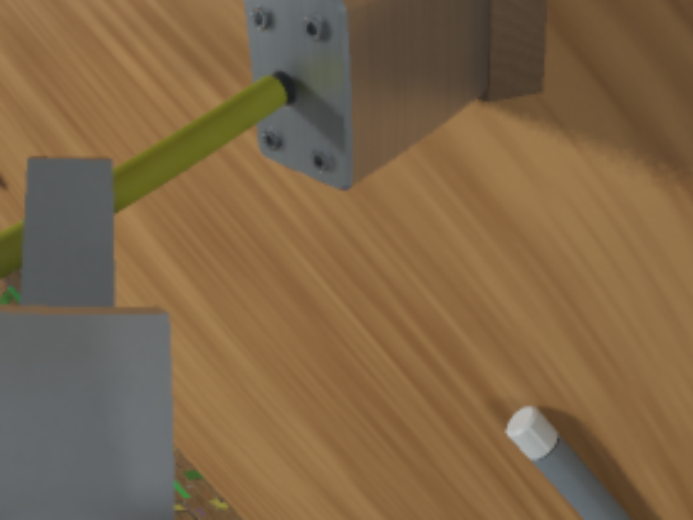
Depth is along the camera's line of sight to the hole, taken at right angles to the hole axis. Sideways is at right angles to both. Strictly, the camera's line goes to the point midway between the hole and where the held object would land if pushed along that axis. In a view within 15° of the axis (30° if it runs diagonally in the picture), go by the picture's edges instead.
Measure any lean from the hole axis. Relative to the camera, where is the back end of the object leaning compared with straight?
Away from the camera

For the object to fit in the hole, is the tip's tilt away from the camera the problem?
No

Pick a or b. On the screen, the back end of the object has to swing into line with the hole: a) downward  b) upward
b

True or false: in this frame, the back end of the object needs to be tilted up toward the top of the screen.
True

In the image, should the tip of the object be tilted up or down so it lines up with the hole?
down
